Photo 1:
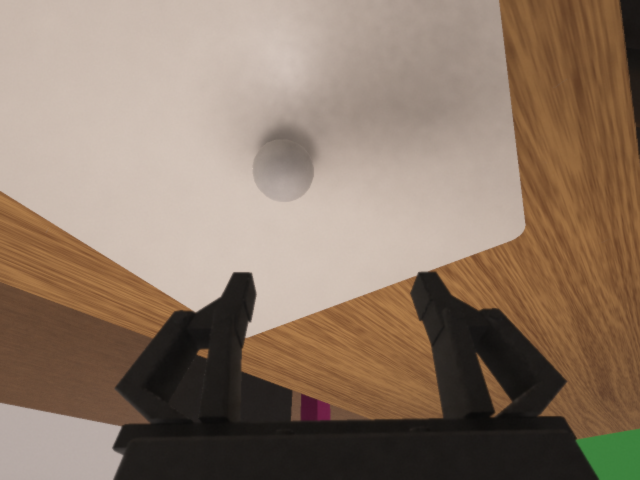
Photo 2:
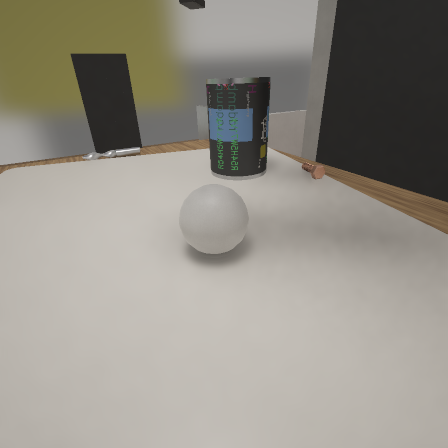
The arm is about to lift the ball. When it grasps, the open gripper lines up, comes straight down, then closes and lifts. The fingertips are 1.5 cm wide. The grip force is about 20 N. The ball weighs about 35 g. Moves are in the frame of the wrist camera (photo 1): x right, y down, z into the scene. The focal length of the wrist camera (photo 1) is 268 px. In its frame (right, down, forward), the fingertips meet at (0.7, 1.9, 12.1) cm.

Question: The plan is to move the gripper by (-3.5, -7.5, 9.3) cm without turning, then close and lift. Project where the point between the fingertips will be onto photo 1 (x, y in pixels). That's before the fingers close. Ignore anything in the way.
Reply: (284, 170)

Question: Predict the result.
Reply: It's held firmly, and lifts cleanly.
